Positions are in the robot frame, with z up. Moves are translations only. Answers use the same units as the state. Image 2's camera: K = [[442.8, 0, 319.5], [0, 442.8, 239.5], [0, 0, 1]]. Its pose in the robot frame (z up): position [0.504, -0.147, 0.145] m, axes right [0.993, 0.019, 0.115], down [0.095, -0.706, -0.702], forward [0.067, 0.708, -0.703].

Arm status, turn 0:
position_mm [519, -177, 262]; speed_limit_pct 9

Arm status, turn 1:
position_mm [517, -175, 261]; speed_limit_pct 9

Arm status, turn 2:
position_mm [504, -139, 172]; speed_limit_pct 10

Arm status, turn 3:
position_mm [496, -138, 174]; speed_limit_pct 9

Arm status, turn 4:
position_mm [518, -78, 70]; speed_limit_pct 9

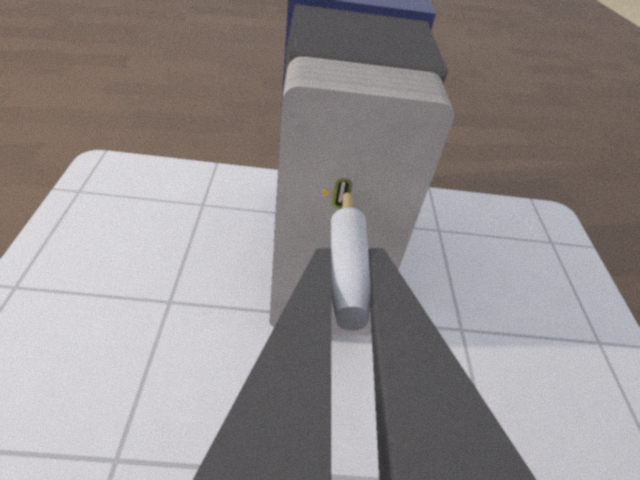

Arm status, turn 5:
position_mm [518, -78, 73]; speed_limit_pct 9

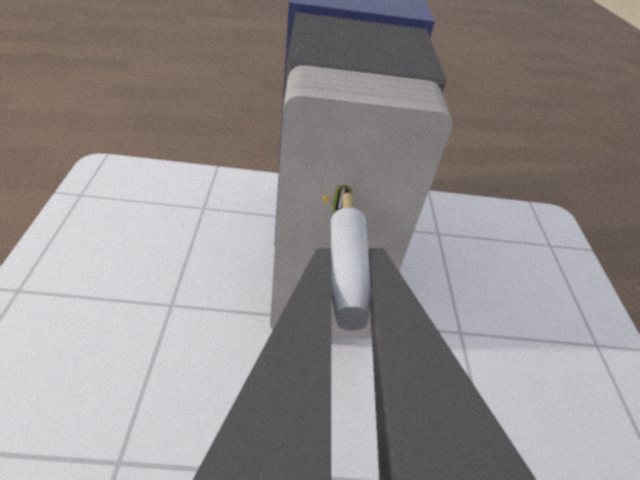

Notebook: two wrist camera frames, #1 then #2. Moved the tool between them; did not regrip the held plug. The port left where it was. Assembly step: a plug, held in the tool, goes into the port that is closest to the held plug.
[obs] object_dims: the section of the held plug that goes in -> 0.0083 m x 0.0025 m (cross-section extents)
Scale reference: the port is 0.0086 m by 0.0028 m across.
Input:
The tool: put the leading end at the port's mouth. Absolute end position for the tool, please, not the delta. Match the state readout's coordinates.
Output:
[517, -75, 72]

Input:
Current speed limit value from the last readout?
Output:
9%

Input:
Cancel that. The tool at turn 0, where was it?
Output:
[519, -177, 262]
